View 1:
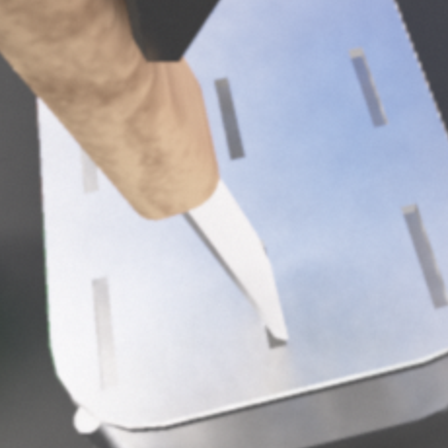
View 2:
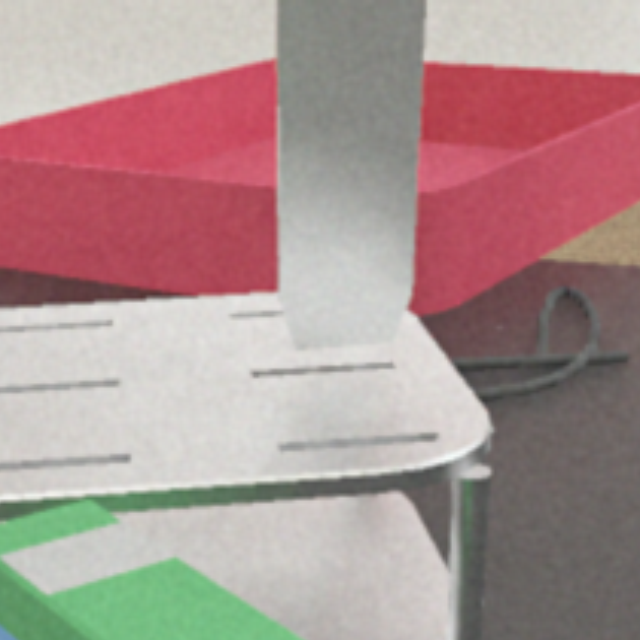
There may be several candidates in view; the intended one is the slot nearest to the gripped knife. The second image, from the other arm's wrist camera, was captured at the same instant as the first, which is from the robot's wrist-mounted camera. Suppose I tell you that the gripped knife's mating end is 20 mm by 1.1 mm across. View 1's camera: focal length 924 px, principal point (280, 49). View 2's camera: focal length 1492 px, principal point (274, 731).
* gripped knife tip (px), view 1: (277, 300)
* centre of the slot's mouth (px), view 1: (266, 292)
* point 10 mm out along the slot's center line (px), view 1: (260, 269)
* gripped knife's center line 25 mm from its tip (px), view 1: (238, 244)
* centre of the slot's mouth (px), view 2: (323, 369)
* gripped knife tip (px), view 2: (344, 345)
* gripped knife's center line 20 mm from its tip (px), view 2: (347, 217)
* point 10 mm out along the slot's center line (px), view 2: (322, 303)
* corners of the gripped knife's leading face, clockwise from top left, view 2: (295, 348), (392, 340), (393, 342), (296, 350)
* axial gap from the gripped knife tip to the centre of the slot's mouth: 3.0 mm
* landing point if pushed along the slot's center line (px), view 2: (344, 364)
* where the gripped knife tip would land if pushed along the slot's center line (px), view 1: (278, 307)
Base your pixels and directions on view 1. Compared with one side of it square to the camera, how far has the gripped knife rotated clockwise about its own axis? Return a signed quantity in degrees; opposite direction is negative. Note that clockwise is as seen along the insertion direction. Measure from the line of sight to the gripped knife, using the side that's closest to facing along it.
20
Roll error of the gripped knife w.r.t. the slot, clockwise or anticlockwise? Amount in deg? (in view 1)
anticlockwise, 1°
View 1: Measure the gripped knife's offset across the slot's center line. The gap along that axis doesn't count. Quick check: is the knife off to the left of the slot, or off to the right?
It's off to the right.
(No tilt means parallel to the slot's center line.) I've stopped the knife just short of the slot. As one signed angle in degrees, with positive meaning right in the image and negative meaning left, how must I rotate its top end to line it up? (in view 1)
10°
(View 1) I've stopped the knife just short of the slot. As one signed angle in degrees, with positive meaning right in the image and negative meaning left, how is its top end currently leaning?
-10°
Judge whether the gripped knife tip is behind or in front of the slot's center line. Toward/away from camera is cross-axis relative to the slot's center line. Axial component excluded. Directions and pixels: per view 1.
in front
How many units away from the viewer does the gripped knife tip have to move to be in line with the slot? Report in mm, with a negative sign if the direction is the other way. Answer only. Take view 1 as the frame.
3.6
